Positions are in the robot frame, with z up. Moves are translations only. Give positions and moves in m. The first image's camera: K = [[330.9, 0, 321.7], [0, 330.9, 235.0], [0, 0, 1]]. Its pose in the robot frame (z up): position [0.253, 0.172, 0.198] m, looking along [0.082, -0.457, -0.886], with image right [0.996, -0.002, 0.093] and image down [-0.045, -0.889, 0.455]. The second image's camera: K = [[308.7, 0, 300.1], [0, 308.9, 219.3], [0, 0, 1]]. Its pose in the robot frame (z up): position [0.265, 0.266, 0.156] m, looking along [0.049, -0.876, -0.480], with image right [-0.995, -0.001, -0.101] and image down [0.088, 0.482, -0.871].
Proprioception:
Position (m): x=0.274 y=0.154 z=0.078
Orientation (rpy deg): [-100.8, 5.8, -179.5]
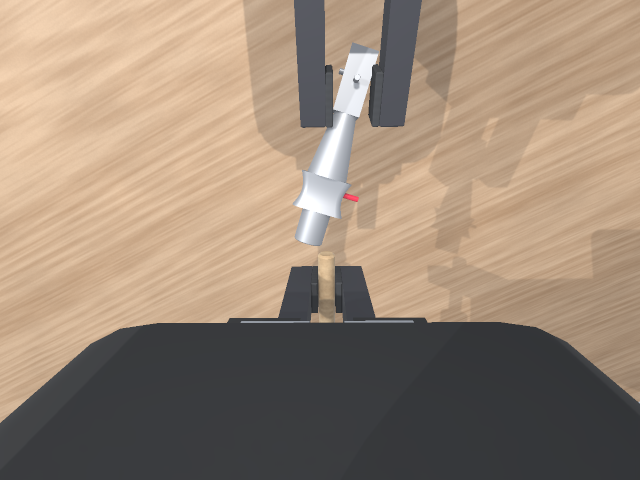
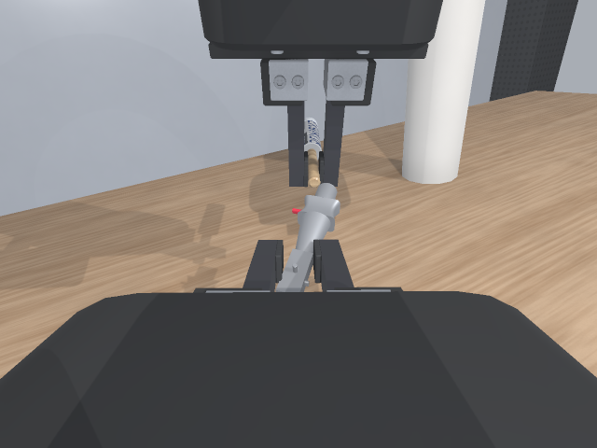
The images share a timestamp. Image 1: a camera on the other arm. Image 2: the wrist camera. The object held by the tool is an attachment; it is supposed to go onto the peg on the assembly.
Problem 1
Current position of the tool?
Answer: x=0.274 y=0.154 z=0.078

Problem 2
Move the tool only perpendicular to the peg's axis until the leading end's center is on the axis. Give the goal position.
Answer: x=0.281 y=0.154 z=0.081
